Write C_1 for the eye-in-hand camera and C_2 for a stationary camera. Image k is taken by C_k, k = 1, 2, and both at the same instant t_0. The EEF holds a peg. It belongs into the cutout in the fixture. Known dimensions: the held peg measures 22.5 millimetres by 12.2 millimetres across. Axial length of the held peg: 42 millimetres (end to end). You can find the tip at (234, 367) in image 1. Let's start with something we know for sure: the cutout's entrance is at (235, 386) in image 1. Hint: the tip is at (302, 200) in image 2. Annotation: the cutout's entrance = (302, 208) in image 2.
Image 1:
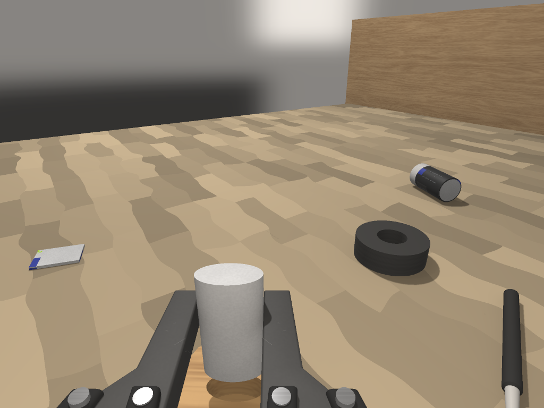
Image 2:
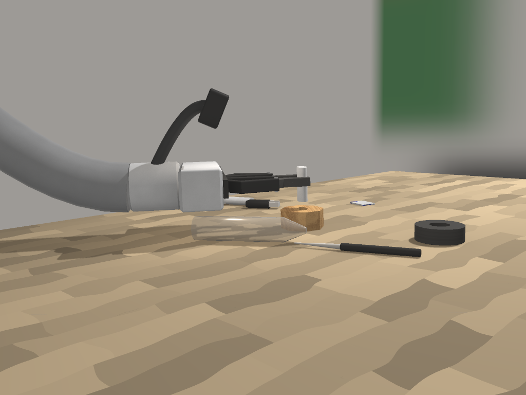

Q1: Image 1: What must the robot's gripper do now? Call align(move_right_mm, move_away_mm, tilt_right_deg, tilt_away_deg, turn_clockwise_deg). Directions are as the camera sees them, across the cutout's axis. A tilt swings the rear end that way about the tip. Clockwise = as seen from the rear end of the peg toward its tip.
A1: align(0.0, -0.1, 0, 0, 3)
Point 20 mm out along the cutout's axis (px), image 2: (302, 192)
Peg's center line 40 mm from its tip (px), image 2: (301, 168)
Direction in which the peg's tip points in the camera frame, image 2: [0.03, 0.99, 0.15]
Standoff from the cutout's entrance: 10.0 mm
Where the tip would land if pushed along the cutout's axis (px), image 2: (302, 208)
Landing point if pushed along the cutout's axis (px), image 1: (235, 386)
